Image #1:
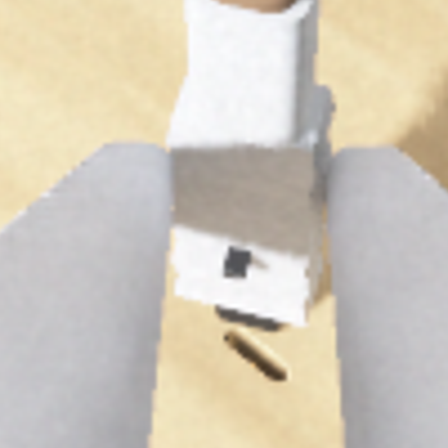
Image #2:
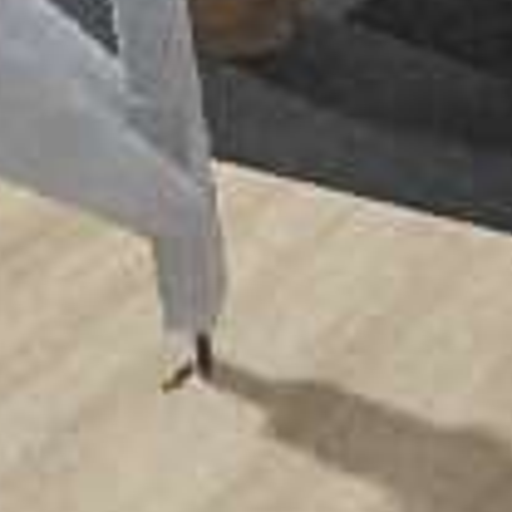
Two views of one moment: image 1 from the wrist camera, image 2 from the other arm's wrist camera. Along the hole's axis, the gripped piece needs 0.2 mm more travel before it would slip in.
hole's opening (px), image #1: (257, 354)
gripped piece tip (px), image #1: (248, 322)
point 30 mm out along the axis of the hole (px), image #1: (279, 92)
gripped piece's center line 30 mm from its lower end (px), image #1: (252, 79)
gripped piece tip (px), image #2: (206, 366)
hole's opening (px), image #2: (182, 375)
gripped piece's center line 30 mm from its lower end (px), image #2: (157, 53)
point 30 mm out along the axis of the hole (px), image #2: (151, 62)
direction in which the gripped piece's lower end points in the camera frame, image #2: [0.12, 0.89, 0.45]
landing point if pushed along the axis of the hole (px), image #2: (206, 368)
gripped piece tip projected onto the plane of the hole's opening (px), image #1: (248, 323)
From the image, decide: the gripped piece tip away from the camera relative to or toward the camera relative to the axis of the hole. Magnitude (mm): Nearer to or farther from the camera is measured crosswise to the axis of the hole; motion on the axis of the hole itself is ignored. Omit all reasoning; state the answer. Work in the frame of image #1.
away, 2 mm
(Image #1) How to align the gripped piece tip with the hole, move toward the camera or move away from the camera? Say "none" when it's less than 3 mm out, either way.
none
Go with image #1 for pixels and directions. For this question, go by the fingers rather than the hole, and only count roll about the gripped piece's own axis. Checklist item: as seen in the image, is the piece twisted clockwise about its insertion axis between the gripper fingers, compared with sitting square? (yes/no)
Yes
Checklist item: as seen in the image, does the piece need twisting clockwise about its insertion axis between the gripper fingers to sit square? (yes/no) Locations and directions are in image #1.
No
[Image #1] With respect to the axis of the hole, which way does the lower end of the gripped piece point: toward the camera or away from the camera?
away
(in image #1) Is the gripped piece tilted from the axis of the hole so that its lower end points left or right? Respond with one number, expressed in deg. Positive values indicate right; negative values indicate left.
1
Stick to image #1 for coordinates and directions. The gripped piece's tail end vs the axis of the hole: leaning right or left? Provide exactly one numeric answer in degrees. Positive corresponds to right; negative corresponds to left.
-1
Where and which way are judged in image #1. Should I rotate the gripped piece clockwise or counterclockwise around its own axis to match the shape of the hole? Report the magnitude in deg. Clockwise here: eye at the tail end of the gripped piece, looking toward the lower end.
clockwise, 28°
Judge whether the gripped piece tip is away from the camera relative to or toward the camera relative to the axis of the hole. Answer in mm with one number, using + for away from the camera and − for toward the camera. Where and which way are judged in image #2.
1
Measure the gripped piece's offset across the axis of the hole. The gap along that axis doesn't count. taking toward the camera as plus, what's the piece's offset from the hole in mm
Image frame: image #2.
-1 mm
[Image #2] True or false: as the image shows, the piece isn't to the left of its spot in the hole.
True
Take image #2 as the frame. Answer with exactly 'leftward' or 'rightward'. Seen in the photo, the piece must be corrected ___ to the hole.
leftward
